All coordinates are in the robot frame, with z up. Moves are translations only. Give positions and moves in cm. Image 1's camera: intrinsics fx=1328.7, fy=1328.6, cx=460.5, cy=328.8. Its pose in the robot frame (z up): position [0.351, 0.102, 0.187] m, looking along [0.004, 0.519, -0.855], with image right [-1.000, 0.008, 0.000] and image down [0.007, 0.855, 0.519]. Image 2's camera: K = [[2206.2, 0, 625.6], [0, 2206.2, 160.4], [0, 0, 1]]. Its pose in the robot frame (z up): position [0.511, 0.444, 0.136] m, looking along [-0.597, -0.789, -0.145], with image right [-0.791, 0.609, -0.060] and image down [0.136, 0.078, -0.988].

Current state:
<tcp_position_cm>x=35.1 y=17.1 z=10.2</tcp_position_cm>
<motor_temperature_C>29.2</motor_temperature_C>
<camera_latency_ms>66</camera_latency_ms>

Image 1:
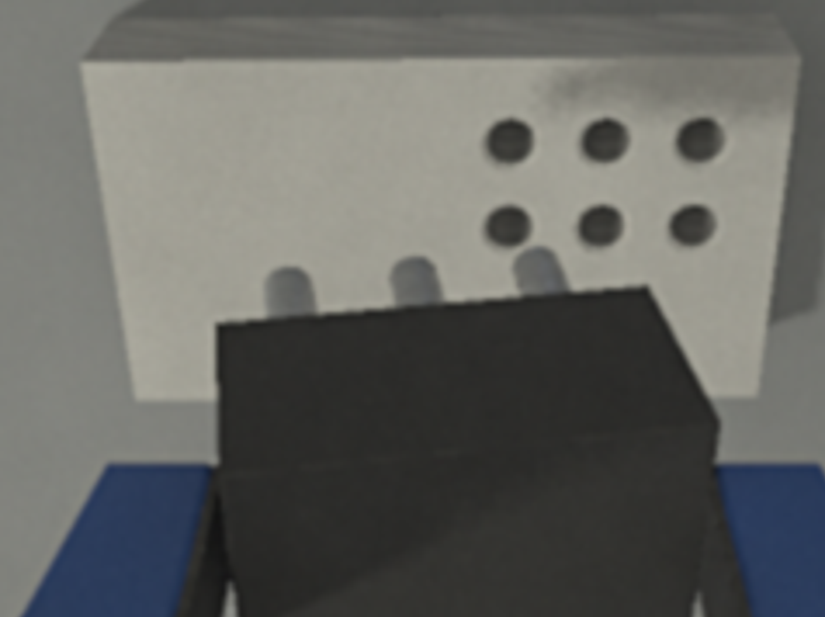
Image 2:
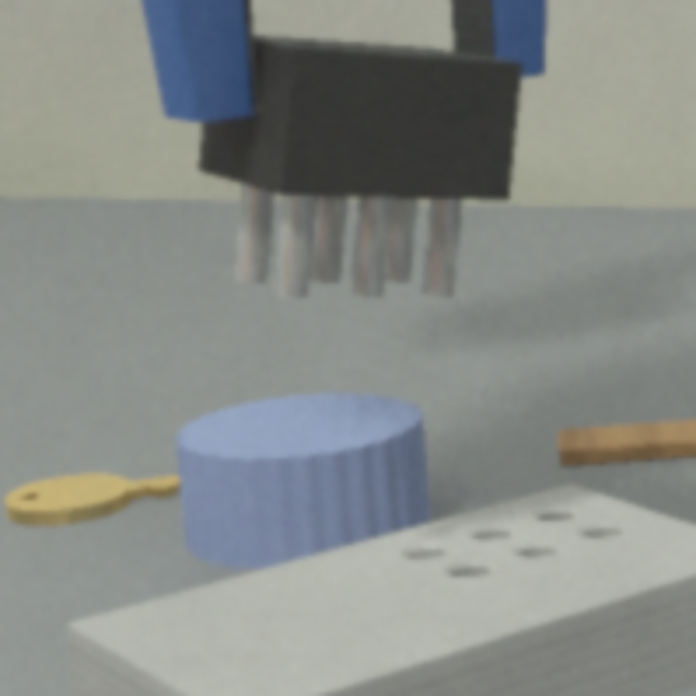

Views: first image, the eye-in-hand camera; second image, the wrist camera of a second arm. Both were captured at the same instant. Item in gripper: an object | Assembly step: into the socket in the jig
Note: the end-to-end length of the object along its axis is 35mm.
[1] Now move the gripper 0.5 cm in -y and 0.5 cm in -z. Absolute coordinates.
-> x=35.1 y=16.6 z=9.7
